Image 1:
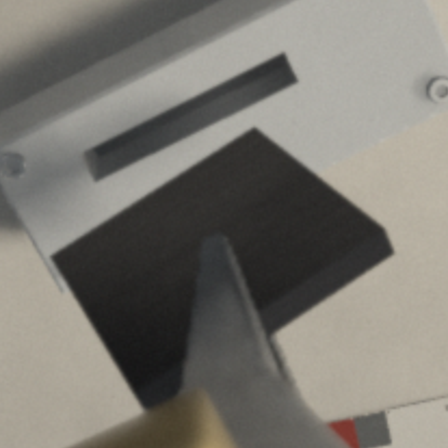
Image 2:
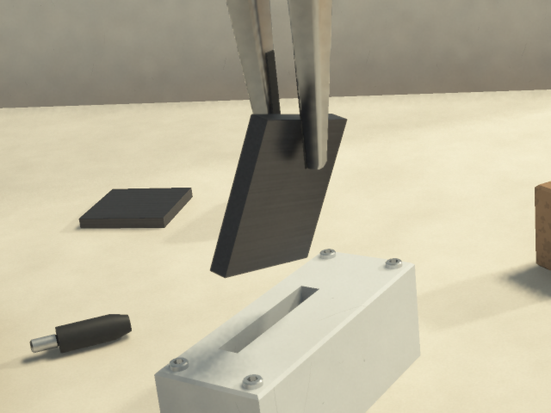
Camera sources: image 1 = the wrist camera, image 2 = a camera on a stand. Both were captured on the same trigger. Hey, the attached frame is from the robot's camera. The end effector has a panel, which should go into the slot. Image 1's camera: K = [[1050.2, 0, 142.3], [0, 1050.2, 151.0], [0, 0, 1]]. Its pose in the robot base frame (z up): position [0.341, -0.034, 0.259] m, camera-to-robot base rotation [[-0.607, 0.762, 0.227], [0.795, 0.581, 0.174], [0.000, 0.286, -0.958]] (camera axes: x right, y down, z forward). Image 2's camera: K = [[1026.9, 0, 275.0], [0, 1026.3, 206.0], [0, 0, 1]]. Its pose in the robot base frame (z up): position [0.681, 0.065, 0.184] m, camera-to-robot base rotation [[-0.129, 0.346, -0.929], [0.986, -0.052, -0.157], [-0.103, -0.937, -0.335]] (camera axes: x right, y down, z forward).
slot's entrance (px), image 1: (187, 118)
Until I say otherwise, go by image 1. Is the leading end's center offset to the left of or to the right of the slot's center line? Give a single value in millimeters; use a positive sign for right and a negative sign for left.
-7.6
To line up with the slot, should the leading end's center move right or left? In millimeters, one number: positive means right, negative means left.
+7.6
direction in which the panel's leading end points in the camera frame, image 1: [-0.35, -0.37, 0.86]
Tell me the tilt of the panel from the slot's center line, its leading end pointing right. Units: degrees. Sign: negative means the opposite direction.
-20
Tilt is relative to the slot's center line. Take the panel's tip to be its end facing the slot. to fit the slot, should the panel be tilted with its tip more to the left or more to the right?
right
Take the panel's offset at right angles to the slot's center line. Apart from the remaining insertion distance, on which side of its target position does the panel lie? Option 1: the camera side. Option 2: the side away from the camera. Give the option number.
2
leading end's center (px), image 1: (158, 200)
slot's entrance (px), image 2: (271, 317)
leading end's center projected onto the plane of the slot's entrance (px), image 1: (157, 164)
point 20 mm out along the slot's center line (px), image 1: (191, 144)
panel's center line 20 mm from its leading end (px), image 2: (278, 203)
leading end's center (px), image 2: (261, 264)
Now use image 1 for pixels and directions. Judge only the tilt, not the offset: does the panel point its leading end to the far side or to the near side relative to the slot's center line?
near side
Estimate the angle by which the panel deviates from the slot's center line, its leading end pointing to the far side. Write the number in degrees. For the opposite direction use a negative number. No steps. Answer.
-9
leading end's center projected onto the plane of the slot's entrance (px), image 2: (269, 334)
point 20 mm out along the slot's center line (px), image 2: (264, 261)
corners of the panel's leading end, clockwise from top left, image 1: (49, 255), (254, 125), (264, 147), (62, 276)
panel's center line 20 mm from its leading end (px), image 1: (198, 245)
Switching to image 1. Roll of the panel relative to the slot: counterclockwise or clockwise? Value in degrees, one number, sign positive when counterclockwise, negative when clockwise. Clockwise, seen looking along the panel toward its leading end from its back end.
0
